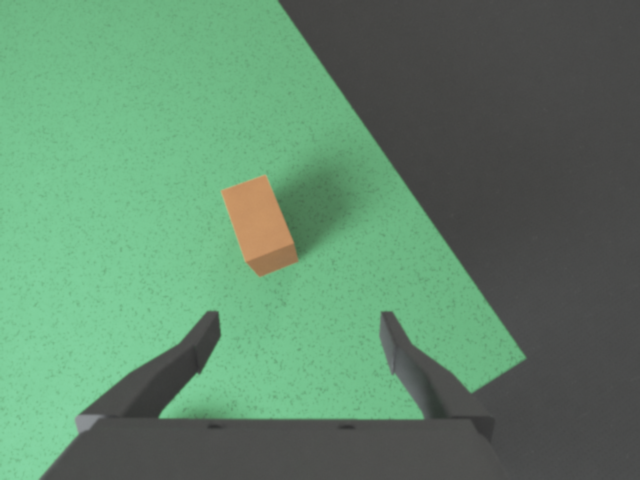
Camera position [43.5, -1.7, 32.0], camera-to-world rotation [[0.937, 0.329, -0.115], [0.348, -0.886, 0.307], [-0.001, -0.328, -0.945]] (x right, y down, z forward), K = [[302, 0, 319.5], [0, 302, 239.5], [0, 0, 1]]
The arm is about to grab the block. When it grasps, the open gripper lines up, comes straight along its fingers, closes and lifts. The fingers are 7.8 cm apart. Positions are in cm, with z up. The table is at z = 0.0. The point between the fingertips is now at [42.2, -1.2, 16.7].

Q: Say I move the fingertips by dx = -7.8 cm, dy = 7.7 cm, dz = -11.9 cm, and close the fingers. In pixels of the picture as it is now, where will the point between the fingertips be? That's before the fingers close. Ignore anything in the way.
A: [262, 225]

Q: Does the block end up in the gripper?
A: Yes.

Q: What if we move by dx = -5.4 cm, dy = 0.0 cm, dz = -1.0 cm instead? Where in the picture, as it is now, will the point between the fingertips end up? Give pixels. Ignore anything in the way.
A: [207, 288]

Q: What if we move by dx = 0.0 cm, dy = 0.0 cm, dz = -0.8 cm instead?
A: [300, 324]

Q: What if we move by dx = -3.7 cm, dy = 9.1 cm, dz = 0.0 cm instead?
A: [298, 153]

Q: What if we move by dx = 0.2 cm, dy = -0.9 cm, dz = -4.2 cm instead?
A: [302, 343]

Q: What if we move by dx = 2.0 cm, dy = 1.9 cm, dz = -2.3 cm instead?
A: [346, 307]

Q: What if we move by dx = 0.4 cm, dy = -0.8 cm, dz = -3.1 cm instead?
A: [304, 343]

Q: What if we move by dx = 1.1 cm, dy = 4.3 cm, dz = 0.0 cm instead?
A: [349, 251]
